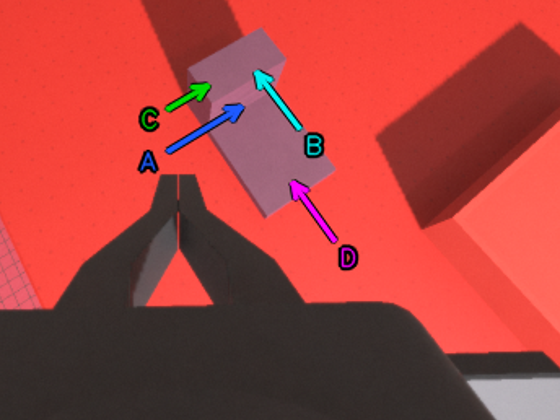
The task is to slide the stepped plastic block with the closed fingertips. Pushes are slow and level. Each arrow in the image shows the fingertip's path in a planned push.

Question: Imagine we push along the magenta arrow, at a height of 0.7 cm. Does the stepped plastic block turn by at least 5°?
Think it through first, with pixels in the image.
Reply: The push goes from [334, 240] to [293, 183].
In the image, it goes mostly up.
The center of mass is at [245, 106]. Projected to the push's height, it's at [243, 113].
The push's line passes through the center of mass.
Pushing up, through the center of mass, slides it with almost no turn.
Answer: No.
